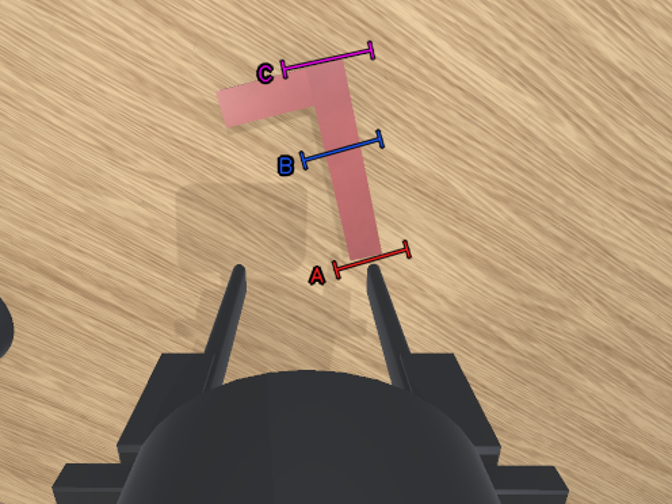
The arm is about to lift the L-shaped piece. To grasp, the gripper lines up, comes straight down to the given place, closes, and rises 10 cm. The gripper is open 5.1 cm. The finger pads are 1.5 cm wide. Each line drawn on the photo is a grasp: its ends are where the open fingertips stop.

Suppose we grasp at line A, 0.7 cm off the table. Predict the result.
The fingers miss it, and close on air.
